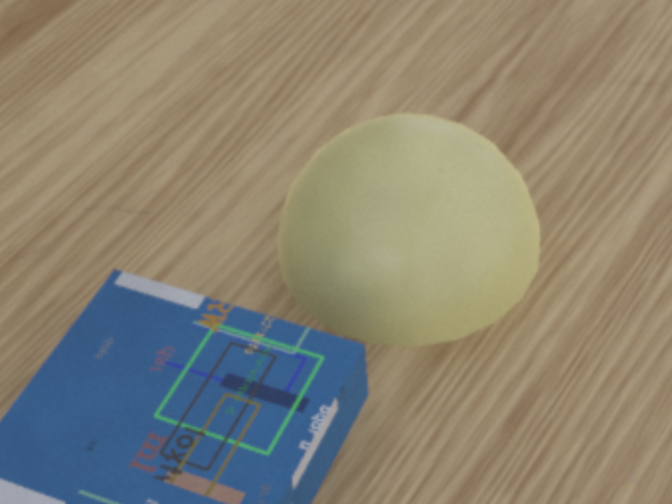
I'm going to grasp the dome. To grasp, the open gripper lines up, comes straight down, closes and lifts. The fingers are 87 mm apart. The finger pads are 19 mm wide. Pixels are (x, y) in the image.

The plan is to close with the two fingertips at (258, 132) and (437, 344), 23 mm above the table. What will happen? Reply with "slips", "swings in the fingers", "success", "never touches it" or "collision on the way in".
slips
